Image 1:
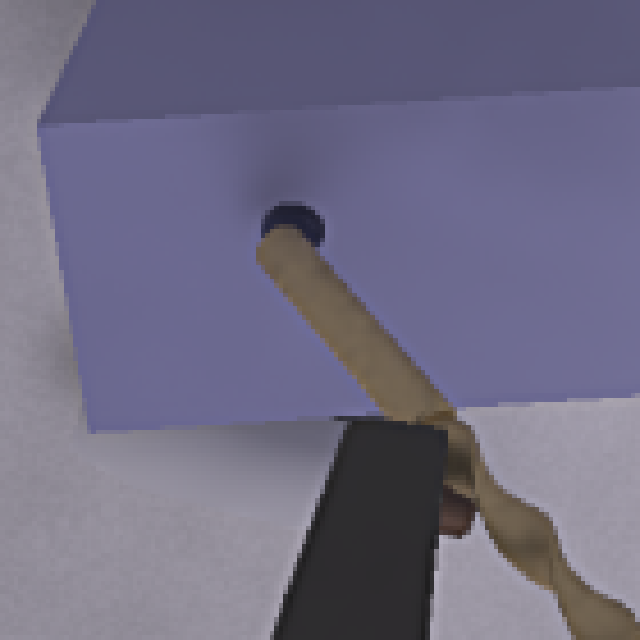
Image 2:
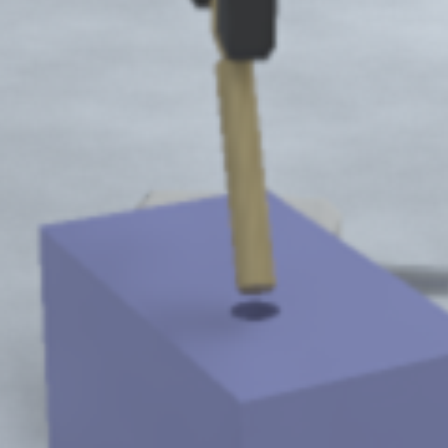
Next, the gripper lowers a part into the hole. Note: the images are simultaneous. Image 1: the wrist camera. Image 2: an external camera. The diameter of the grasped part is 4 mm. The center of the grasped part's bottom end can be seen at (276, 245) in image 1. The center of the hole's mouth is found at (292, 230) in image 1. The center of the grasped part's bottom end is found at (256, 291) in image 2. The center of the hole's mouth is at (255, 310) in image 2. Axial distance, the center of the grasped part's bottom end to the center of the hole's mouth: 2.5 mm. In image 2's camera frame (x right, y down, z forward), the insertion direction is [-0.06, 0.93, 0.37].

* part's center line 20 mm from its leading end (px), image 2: (237, 102)
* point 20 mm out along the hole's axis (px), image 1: (258, 374)
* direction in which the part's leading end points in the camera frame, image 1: [-0.58, -0.41, 0.71]
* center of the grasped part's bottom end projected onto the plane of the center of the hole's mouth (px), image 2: (256, 314)
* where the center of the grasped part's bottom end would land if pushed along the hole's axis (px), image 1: (281, 228)
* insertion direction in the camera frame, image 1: [-0.04, -0.36, 0.93]
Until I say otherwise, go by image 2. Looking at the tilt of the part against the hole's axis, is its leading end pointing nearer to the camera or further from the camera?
nearer
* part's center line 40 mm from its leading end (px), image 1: (555, 570)
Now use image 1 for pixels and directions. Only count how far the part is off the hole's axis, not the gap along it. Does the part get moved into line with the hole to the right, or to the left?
right
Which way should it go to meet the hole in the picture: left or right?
Right
